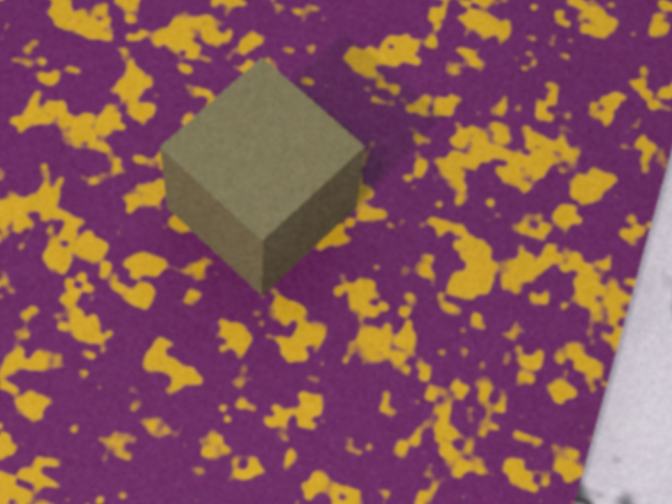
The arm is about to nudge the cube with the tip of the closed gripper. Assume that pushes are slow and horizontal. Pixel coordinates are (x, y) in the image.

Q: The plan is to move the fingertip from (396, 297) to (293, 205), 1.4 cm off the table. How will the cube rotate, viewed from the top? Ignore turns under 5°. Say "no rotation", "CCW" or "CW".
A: no rotation
